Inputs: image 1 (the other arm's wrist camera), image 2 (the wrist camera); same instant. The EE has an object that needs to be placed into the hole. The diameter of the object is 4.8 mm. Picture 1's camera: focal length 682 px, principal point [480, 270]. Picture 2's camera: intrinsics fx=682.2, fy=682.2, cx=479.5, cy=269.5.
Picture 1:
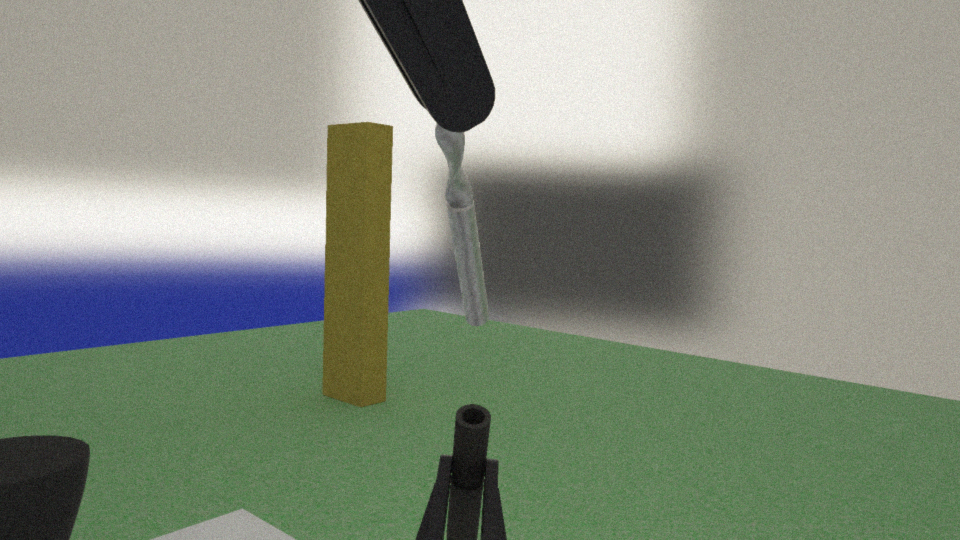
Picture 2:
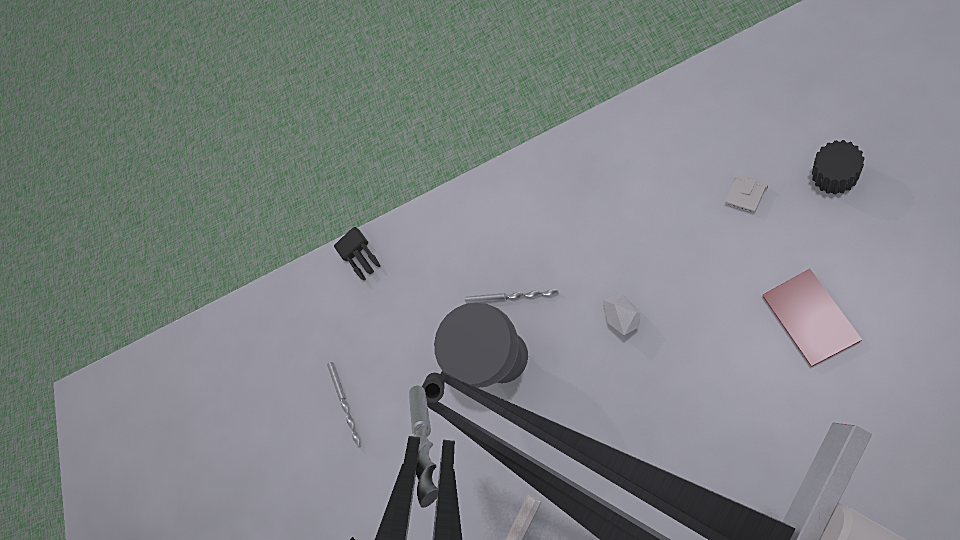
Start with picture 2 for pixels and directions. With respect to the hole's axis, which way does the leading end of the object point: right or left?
left
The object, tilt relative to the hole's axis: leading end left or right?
left
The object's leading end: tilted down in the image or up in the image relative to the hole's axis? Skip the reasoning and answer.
up
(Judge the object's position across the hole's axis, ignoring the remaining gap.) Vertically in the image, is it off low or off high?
High
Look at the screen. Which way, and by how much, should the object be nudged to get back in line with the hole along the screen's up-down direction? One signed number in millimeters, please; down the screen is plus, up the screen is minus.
+1.2 mm
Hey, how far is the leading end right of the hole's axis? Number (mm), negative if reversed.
-4.0
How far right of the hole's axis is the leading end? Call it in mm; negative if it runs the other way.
-4.0
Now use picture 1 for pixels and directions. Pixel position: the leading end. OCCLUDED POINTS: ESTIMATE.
[477, 319]
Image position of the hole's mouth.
[473, 416]
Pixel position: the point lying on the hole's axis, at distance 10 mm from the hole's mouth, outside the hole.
[476, 379]
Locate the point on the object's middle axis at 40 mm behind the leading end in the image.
[451, 147]
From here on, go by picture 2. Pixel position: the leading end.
[417, 392]
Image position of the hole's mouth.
[432, 390]
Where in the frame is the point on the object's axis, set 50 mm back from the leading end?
[425, 467]
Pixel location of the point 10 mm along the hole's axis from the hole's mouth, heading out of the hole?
[431, 393]
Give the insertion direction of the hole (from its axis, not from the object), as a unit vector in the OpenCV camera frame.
[-0.05, 0.10, 0.99]
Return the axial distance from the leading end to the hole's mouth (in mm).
22.2 mm
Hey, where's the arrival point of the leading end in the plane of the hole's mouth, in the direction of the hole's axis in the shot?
[420, 387]
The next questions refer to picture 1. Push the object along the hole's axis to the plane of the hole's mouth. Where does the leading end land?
[470, 402]
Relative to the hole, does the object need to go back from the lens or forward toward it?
Forward toward the lens, 4.1 mm.
